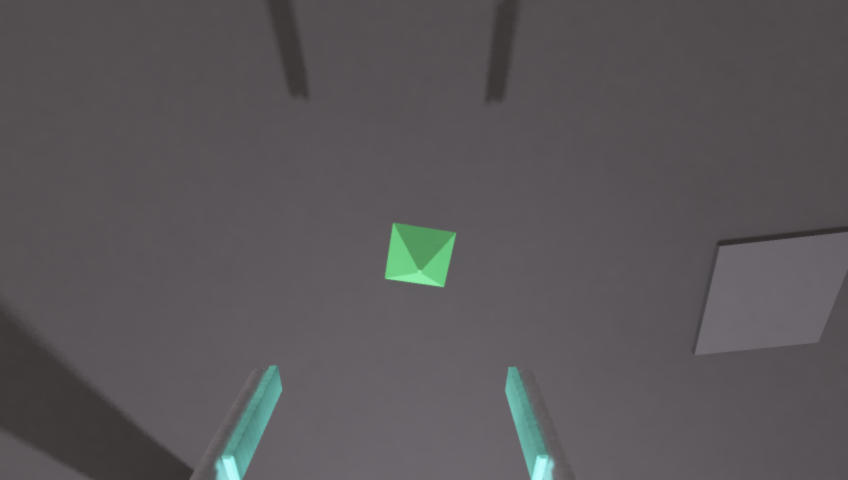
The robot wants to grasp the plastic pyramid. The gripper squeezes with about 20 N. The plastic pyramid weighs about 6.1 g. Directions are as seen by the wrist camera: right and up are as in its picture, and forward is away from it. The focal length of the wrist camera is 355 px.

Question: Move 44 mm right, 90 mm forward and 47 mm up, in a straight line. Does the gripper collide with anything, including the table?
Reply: Yes

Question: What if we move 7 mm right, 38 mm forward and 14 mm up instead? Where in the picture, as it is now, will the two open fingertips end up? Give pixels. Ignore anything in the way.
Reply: (337, 304) and (502, 306)

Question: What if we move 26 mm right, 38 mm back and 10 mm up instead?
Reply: (336, 401) and (687, 402)

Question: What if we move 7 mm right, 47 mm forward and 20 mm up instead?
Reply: (342, 287) and (497, 288)

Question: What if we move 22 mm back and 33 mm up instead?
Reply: (241, 271) and (528, 275)

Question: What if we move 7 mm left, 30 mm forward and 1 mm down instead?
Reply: (295, 348) and (470, 349)

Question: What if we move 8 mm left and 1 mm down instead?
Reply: (253, 379) and (479, 380)

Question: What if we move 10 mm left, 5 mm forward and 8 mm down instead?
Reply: (255, 395) and (470, 395)
